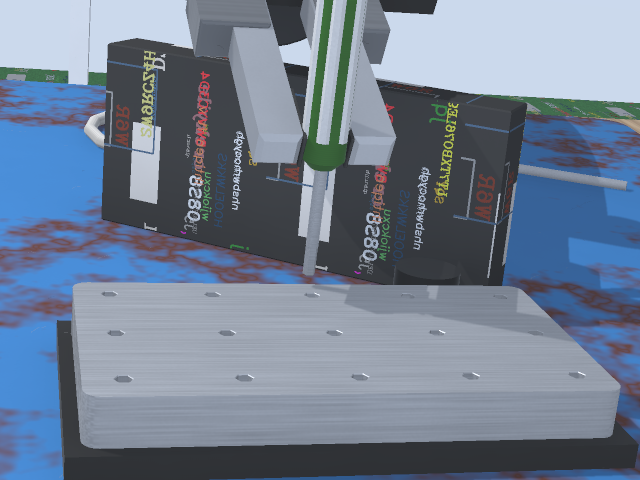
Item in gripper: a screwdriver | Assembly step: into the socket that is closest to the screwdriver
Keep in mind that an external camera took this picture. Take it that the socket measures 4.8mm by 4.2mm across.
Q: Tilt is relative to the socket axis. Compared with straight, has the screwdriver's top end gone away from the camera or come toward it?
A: Toward
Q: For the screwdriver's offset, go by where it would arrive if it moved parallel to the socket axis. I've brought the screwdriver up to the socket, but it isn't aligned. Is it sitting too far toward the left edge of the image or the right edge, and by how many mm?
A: The left edge, 2 mm
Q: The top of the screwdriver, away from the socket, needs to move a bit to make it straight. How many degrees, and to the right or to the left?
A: 2° to the left
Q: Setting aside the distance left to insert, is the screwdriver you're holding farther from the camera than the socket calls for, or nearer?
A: Farther
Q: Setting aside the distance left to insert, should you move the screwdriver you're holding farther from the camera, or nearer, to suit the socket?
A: Nearer
